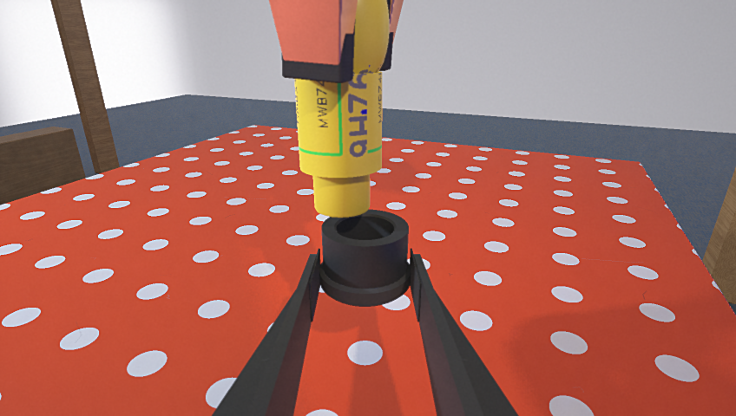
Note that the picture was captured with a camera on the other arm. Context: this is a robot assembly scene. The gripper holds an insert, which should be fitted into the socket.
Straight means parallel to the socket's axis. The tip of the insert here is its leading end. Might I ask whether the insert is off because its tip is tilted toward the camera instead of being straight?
Yes

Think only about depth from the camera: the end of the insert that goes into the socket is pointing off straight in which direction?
Toward the camera

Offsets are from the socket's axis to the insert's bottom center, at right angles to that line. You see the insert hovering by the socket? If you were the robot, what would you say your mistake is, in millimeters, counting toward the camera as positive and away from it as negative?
-2.4 mm

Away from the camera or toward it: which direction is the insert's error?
Away from the camera.

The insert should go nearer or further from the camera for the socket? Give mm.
Nearer, 2.4 mm.

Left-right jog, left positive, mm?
-8.2 mm
